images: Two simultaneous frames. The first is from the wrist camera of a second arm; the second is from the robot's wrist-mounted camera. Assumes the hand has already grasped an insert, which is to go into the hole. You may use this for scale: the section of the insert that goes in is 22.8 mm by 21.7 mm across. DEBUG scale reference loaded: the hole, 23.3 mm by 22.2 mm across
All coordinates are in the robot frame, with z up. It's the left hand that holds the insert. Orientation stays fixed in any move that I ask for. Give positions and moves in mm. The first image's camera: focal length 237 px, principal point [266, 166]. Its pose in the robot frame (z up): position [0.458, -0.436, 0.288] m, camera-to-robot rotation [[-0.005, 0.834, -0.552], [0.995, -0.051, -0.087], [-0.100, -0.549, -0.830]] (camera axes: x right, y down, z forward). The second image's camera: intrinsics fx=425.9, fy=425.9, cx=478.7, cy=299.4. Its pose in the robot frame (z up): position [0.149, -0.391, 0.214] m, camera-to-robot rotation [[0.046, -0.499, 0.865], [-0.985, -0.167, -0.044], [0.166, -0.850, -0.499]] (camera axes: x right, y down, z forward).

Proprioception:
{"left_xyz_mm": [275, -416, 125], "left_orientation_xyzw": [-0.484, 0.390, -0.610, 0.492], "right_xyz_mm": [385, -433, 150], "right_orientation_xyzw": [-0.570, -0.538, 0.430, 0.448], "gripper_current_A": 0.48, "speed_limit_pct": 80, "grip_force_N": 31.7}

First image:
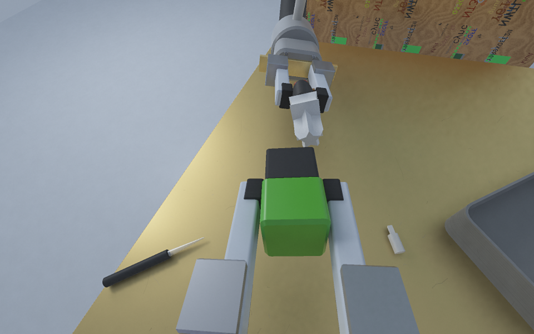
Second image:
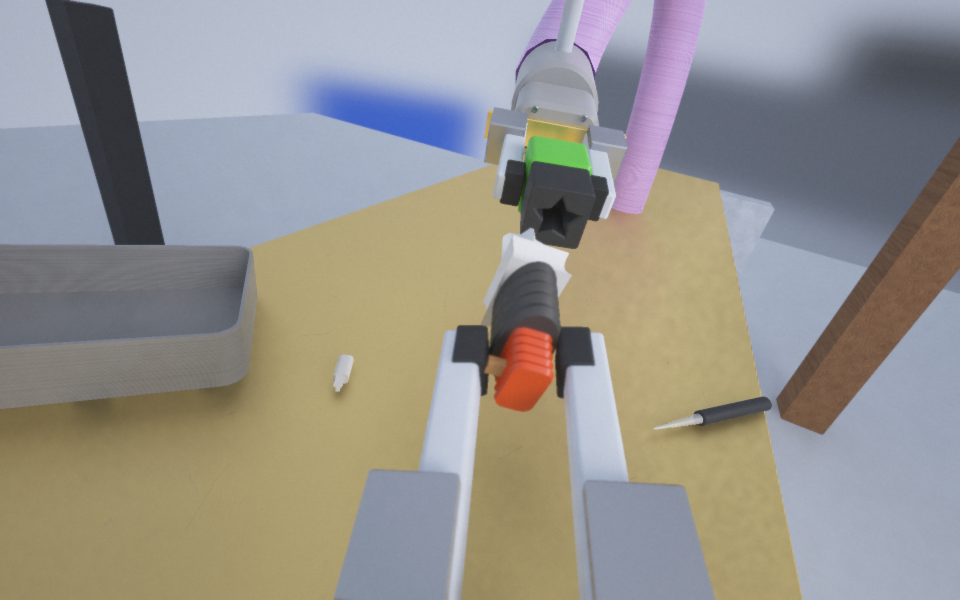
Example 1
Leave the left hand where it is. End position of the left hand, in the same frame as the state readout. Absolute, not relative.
[275, -416, 125]
